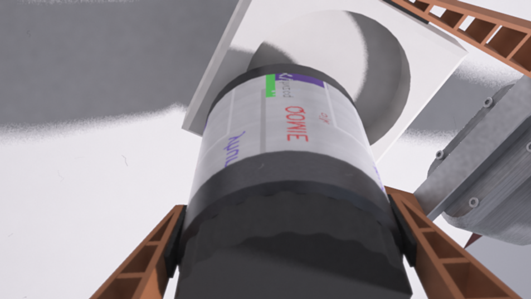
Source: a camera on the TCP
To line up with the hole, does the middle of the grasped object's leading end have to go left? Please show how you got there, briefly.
Leading end at x=282, y=132, hole at x=326, y=93
Gap along the axis ≈ 0.3 mm
Pushed straight in, it lands at x=282, y=131
Its miss has a component of 49.1 px left
Scale that way ≈ 2.75 px/mm
Offset = 49.1 / 2.75 = 17.9 mm
So: No

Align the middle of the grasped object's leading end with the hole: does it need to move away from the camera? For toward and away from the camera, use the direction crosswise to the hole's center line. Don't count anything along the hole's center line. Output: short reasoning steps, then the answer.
Leading end at x=282, y=132, hole at x=326, y=93
Gap along the axis ≈ 0.3 mm
Pushed straight in, it lands at x=282, y=131
Its miss has a component of 31.9 px away from the camera
Scale that way ≈ 2.37 px/mm
Offset = 31.9 / 2.37 = 13.5 mm
So: No

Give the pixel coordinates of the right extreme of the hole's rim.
x=410, y=80

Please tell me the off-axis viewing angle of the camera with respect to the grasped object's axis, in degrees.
33 degrees

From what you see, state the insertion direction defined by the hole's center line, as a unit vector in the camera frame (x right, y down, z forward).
[0.00, -0.57, 0.82]

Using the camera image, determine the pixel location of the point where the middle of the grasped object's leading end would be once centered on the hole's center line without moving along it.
x=326, y=93

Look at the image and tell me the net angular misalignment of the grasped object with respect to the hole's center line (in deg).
0 degrees
